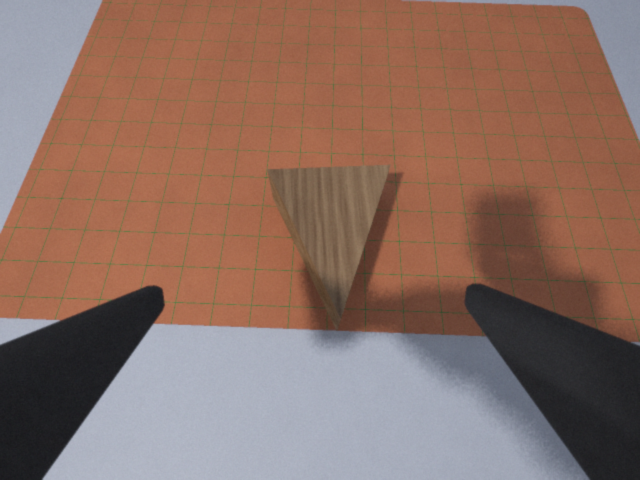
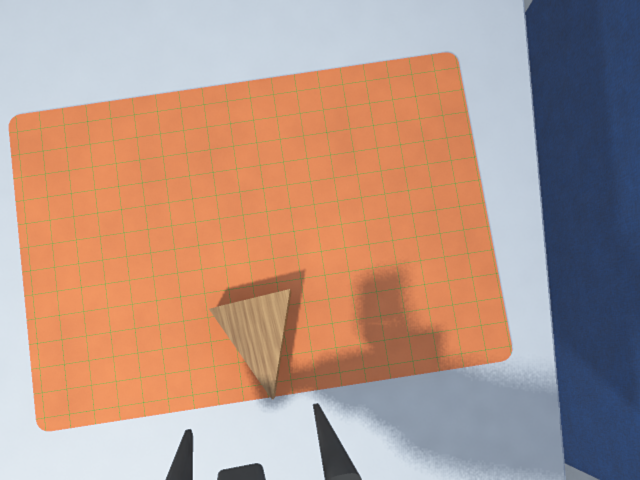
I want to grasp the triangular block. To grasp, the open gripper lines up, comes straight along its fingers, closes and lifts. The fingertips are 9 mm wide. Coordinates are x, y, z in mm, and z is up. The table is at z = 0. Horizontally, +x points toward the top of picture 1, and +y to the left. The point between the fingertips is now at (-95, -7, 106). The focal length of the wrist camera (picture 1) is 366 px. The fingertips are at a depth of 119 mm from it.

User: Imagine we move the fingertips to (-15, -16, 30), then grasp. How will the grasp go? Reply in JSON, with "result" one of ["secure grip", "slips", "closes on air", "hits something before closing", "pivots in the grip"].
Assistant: {"result": "secure grip"}

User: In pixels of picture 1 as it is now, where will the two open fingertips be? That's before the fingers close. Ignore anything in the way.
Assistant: (248, 202) and (410, 201)

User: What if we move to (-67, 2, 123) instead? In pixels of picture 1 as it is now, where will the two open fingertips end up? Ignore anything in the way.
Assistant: (129, 195) and (441, 195)

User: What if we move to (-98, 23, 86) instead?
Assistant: (101, 320) and (366, 318)
